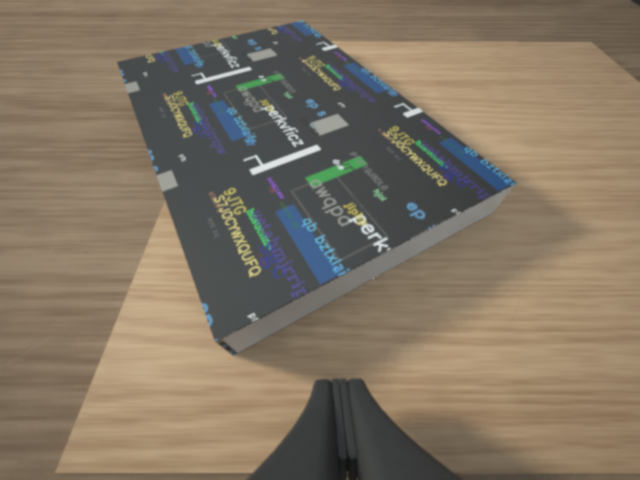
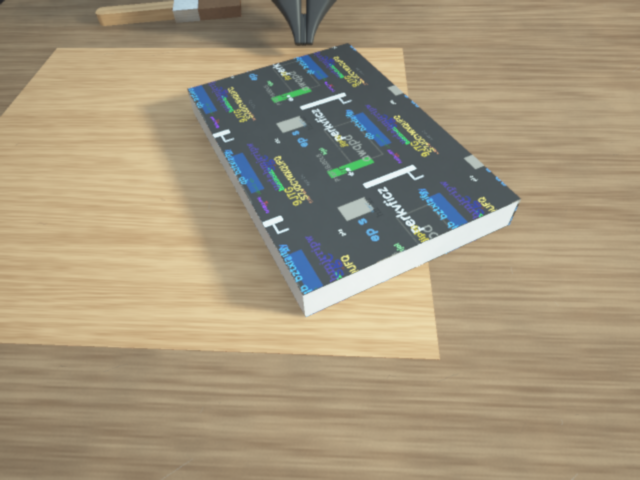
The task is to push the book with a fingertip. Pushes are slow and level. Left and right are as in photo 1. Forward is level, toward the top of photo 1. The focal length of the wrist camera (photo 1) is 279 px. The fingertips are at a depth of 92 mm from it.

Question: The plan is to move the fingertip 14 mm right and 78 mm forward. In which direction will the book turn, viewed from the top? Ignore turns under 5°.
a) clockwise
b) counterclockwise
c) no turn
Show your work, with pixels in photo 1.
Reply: The push goes from (339, 387) to (362, 205).
In photo 1, it goes mostly up.
The center of mass is at (280, 128). Projected to the push's height, it's at (279, 122).
The push's line passes right of the center of mass.
Pushing up, right of the center of mass, turns it counterclockwise.
Answer: b
